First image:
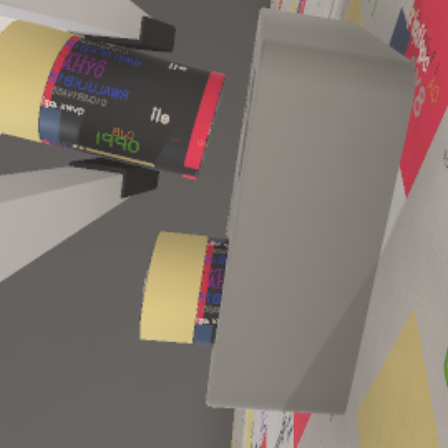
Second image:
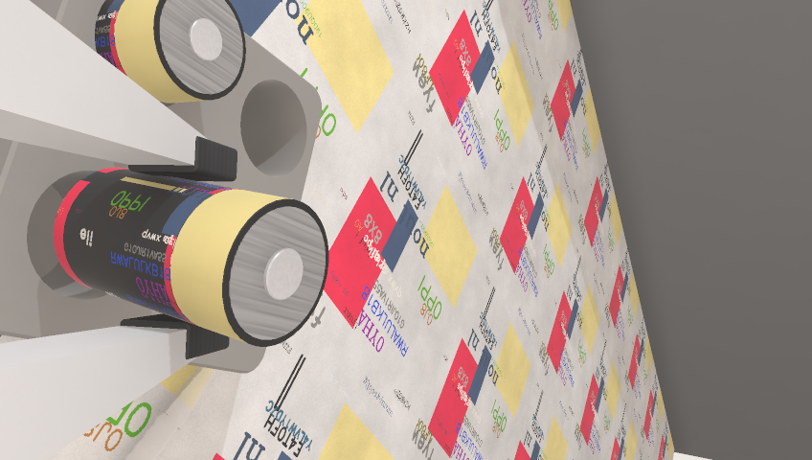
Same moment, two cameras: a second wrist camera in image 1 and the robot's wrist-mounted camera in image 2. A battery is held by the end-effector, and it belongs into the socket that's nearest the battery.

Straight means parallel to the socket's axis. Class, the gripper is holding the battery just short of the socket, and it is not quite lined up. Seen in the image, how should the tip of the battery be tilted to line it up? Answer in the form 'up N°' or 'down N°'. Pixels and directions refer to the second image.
down 7°
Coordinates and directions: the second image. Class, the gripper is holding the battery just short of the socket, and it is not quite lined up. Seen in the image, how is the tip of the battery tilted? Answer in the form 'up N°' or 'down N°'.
up 7°
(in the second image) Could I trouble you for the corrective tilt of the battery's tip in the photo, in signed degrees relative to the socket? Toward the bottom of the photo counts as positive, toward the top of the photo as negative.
+7°
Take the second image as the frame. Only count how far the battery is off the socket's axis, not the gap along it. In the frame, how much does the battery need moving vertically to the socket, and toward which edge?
2.2 mm, toward the bottom edge
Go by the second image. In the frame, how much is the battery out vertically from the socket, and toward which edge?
2.2 mm, toward the top edge
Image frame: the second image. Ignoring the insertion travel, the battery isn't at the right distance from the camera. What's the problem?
It's too close to the camera.
